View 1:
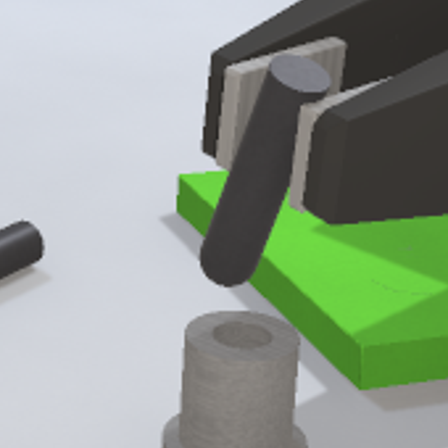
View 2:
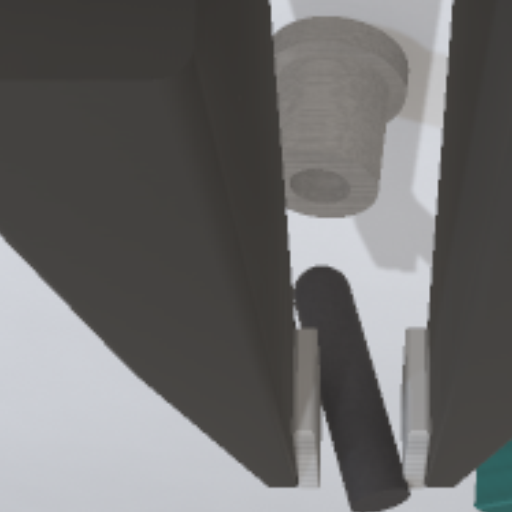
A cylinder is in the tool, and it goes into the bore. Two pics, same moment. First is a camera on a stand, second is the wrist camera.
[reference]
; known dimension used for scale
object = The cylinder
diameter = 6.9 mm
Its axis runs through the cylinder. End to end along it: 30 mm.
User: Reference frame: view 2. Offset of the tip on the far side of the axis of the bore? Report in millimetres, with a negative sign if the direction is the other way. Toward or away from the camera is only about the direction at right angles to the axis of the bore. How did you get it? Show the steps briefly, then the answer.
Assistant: View 2: tip at (315, 270), bore at (320, 186)
View 1: tip at (220, 278), bore at (242, 335)
Let g be the gap along the axis, d the offset away from view 2's camera, and s the offset to the right in view 2
s ≈ 0.8 mm
In view 2 it looks 9.9 mm out along the axis: 0.84 g + 0.54 d = 9.9
In view 1 it looks 6.4 mm out along the axis: 0.9 g - 0.28 d - 0.33 s = 6.4
Solving: g = 8.8 mm, d = 4.6 mm
Answer: 4.6

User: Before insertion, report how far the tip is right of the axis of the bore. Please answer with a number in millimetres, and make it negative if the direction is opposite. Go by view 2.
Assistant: 0.8

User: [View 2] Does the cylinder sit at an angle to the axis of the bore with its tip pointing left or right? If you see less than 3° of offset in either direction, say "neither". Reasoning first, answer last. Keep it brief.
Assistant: Tip at (315, 270)
30 mm back along its center line: (380, 499)
If it were straight, that would be at (283, 504)
The difference has a component of 94.6 px right
At about 9.02 px/mm, that's 94.6 / 9.02 = 10.5 mm
Its back end leans asin(10.5 / 30) = 20° that way, so its tip points left
Answer: Left
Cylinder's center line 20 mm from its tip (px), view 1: (271, 146)
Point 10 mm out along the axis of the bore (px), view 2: (310, 259)
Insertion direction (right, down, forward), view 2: [0.10, -0.91, 0.40]
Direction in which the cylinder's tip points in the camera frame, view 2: [-0.25, -0.90, 0.37]
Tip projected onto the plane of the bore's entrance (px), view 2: (323, 207)
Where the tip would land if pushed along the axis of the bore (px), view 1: (216, 346)

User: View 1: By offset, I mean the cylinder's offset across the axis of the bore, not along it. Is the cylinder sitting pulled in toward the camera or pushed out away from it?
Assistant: Pulled in toward the camera, 3.5 mm.

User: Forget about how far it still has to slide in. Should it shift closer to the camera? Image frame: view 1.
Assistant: No

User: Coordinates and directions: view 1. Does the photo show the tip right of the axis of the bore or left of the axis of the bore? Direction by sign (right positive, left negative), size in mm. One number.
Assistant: -3.0
